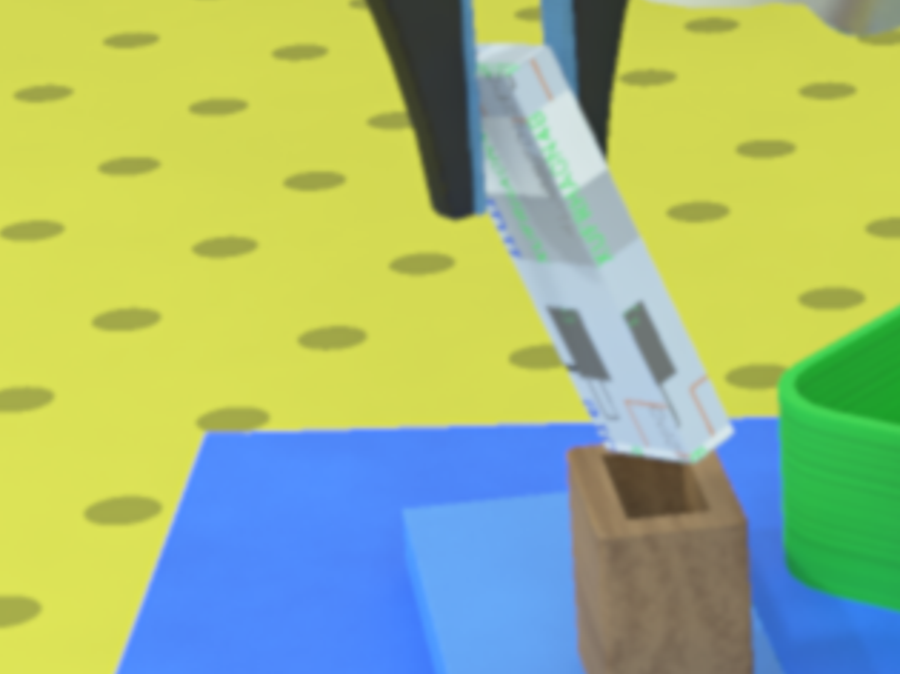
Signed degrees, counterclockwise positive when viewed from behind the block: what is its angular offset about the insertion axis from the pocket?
+29
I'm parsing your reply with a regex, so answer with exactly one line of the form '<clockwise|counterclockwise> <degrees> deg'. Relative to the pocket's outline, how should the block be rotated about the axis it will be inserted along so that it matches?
clockwise 29 deg
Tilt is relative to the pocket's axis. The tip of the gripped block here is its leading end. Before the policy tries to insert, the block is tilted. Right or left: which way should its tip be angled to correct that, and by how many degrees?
Left, 21 degrees
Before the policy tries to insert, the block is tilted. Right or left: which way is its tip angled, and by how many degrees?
Right, 21 degrees
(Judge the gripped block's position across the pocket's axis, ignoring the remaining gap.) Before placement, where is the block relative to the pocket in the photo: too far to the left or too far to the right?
It's too far to the right.
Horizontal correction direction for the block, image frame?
left
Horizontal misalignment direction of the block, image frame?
right
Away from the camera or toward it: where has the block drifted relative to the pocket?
Toward it
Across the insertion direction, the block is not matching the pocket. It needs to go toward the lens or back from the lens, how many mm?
Back from the lens, 19.0 mm.
